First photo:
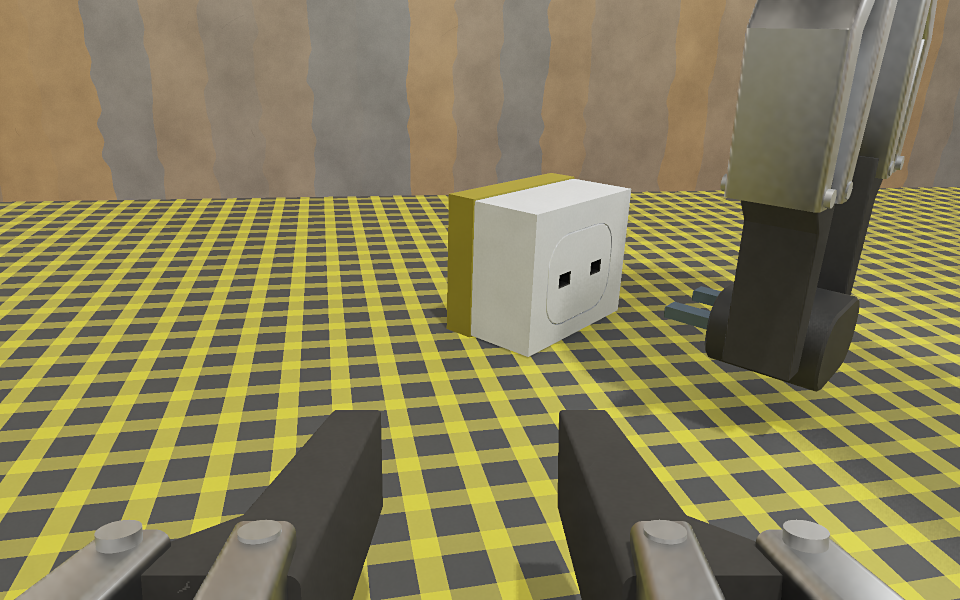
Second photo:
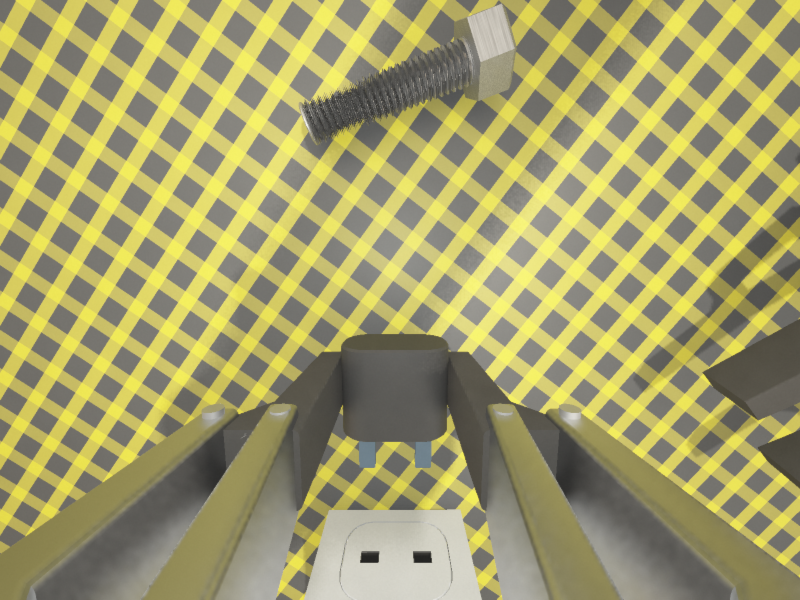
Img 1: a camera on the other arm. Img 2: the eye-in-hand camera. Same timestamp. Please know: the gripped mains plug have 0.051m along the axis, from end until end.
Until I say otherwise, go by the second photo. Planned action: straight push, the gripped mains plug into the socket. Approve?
Yes. It's lined up and straight, so guide it straight in.
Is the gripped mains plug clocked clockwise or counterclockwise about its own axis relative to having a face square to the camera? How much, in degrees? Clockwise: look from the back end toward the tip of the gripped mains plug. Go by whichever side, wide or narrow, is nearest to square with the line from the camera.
1° clockwise
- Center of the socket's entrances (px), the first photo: (580, 273)
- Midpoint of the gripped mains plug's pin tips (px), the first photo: (682, 300)
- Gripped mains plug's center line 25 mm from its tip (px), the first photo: (753, 320)
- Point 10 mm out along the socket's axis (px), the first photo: (603, 279)
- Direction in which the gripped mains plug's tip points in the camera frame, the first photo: [-0.76, -0.26, 0.60]
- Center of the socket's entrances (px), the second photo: (396, 556)
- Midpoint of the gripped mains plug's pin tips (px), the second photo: (395, 465)
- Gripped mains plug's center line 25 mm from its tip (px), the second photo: (395, 406)
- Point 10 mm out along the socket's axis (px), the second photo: (395, 535)
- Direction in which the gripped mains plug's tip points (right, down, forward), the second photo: [0.00, 0.99, 0.14]
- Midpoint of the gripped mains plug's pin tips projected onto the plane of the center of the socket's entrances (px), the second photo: (395, 556)
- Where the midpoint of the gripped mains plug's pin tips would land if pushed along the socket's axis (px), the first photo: (580, 273)
